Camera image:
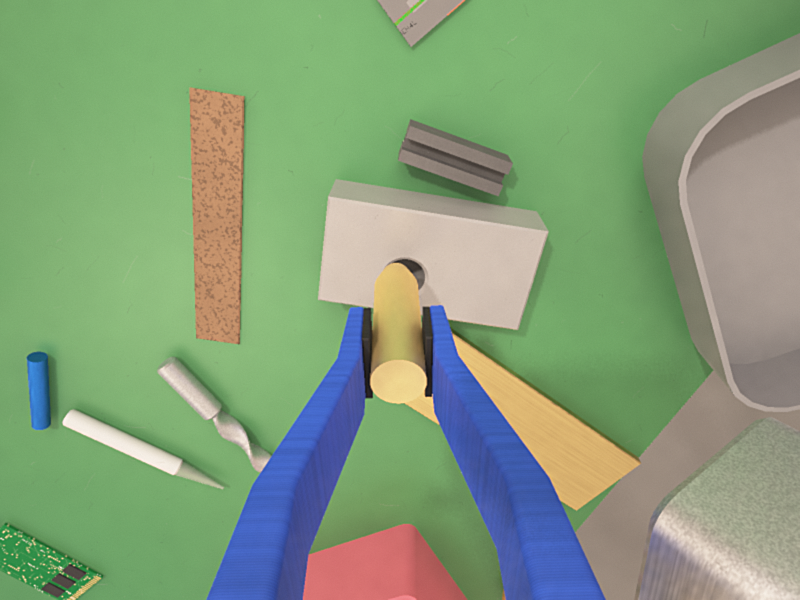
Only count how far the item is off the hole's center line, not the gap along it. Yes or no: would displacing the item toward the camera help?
No
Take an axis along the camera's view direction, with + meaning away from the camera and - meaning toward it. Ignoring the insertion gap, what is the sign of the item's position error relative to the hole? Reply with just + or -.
-
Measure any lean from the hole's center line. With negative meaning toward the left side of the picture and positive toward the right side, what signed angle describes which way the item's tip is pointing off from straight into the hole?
-2.4°
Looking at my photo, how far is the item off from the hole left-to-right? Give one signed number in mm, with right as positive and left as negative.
-3.7 mm
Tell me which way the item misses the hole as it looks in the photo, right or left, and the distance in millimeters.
Left, 3.7 millimeters
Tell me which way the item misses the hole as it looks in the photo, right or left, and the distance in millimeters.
Left, 3.7 millimeters
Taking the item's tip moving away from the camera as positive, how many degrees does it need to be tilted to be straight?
3.0°
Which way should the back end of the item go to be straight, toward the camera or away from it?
Toward the camera, by 3.0°.
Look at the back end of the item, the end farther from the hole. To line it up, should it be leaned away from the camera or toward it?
Toward it
